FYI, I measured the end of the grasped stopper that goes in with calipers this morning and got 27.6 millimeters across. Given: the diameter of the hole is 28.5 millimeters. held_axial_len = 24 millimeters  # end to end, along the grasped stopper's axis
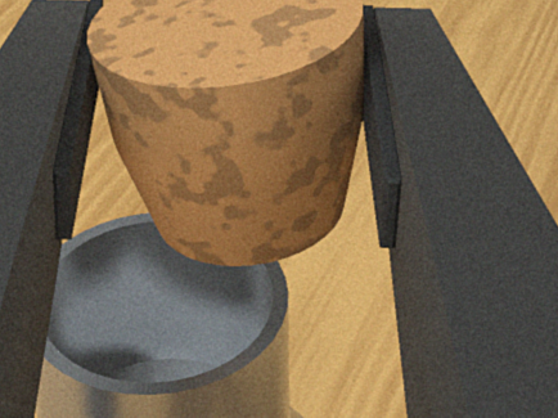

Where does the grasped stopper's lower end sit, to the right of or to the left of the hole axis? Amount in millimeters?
11.5 mm right
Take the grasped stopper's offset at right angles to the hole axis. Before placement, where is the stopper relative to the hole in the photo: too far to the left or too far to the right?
It's too far to the right.
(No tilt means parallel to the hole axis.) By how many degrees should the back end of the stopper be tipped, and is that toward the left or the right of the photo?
5°, toward the right.
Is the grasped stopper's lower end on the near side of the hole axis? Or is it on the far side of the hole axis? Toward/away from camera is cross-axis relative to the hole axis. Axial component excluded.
near side
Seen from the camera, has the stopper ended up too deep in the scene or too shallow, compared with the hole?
Too shallow
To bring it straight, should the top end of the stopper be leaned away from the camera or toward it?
Lean it 4 degrees toward the camera.
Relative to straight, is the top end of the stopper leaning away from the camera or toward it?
It leans 4 degrees away from the camera.
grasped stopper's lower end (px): [250, 207]
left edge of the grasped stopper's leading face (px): [156, 219]
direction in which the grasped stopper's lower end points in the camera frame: [0.12, 0.90, 0.41]
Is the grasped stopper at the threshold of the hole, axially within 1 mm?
no
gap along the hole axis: 17.1 mm
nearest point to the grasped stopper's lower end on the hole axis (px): [148, 183]
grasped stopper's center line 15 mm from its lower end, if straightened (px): [247, 96]
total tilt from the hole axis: 6 deg
